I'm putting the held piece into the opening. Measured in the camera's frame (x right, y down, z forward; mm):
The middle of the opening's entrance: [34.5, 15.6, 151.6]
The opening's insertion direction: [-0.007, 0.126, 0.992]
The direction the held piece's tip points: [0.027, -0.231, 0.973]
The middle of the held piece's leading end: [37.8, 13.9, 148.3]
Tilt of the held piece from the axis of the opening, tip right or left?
right
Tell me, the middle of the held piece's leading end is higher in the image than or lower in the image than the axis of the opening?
higher
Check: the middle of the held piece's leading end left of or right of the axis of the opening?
right
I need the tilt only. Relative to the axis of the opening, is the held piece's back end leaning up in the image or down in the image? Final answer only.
down
